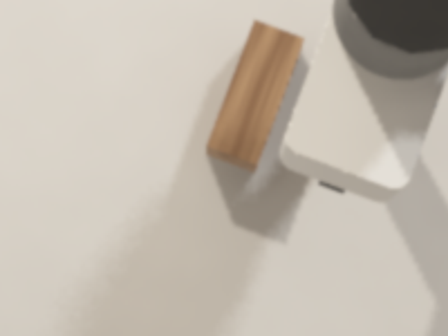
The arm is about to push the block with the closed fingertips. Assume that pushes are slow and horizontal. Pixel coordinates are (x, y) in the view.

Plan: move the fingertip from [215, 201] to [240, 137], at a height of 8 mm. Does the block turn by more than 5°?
No
